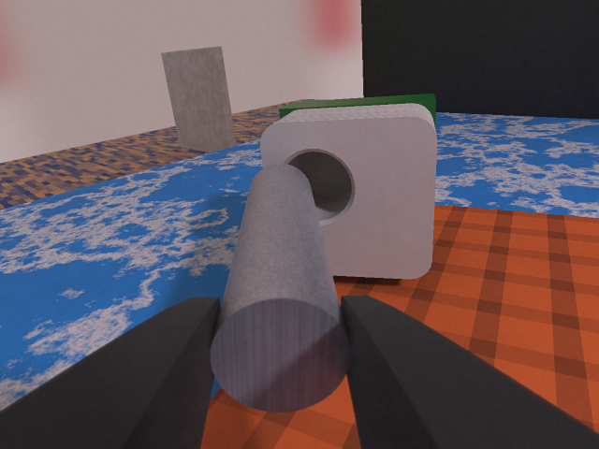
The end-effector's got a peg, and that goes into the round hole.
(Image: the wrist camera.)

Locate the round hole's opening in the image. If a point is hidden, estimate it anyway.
(314, 188)
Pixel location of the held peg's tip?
(280, 193)
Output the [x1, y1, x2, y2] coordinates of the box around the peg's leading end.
[249, 163, 311, 222]
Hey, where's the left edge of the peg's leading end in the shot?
(249, 193)
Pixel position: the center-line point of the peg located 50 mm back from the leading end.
(280, 233)
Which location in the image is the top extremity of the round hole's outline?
(315, 152)
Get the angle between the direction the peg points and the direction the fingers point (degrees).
8°
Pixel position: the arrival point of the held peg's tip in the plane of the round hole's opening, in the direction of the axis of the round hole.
(284, 189)
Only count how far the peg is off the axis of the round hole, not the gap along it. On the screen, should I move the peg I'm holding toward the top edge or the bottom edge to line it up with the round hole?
top
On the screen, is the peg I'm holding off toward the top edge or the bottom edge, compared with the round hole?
bottom
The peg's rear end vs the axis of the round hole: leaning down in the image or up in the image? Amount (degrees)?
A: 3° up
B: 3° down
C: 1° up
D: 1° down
A
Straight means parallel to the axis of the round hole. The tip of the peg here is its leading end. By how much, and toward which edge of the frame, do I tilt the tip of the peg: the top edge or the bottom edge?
3° toward the top edge
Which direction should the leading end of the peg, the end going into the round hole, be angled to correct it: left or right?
right
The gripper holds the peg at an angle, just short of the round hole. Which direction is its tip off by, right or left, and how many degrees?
Left, 16 degrees
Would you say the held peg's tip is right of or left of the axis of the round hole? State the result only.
Left
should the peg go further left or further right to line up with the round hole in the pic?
further right
